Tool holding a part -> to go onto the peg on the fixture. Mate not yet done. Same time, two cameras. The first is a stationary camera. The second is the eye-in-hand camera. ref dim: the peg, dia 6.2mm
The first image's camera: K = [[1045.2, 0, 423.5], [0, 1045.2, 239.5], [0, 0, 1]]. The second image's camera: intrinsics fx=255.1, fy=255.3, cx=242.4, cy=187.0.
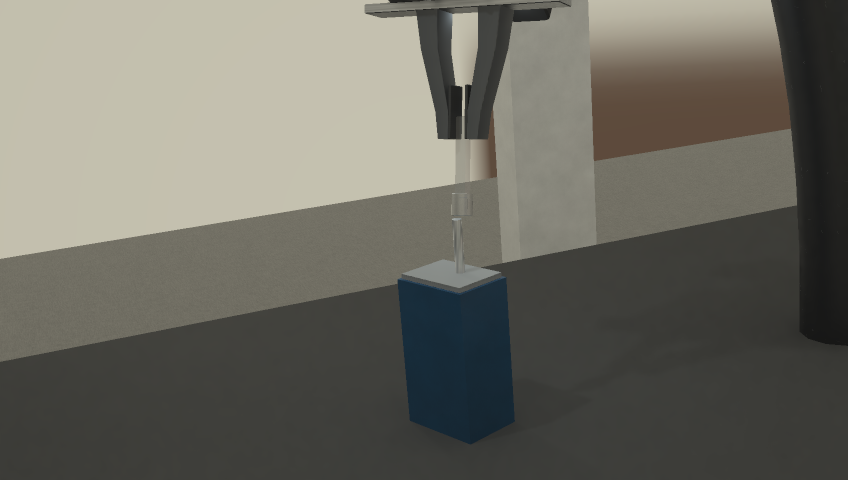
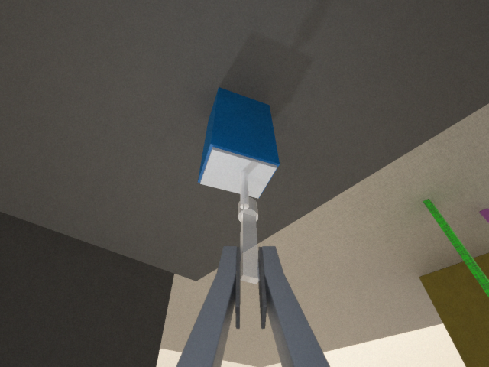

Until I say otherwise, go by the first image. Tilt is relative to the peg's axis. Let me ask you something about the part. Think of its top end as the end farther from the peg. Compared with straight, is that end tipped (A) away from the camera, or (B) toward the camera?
A
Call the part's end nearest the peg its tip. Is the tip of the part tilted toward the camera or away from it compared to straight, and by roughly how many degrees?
Toward the camera, 11°
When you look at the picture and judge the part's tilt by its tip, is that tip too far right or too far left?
The tip is too far left.
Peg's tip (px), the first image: (456, 219)
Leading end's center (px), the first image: (461, 215)
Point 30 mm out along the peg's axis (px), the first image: (453, 172)
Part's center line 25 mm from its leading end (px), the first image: (462, 175)
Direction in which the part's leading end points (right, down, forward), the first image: [-0.01, 1.00, 0.07]
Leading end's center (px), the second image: (247, 204)
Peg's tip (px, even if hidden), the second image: (244, 206)
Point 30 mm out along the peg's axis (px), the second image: (245, 243)
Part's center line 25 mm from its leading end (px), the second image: (248, 229)
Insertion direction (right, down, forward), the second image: [-0.01, -0.70, 0.71]
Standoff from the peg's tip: 0.001 m
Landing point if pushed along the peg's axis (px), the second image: (247, 203)
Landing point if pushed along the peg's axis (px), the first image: (462, 217)
